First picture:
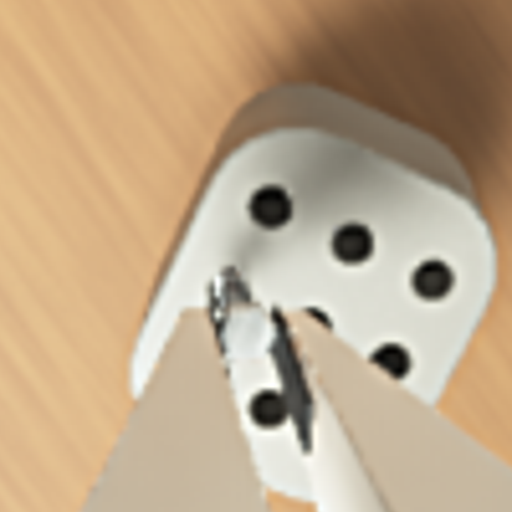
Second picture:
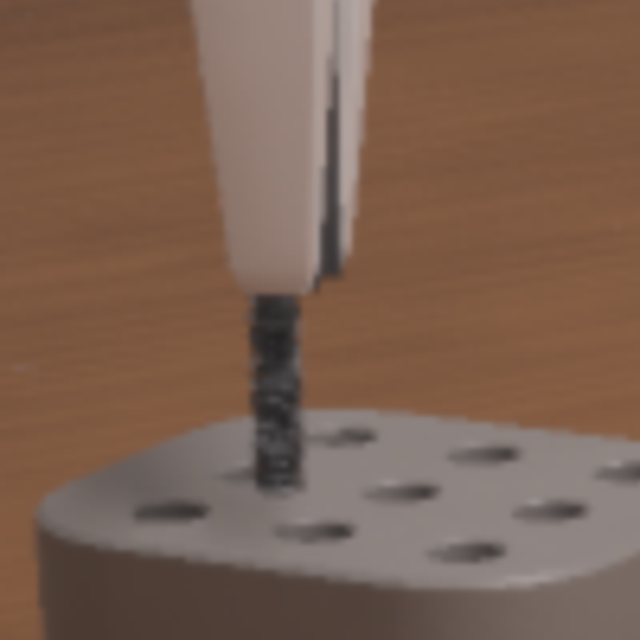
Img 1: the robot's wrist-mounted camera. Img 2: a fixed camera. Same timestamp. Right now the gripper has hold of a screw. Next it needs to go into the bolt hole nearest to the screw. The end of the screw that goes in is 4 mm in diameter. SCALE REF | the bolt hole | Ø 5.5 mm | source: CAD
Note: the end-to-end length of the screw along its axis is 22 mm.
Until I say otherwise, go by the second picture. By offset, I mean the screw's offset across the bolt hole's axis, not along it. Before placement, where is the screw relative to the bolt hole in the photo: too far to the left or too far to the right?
It's too far to the left.
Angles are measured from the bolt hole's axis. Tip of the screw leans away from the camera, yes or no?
No
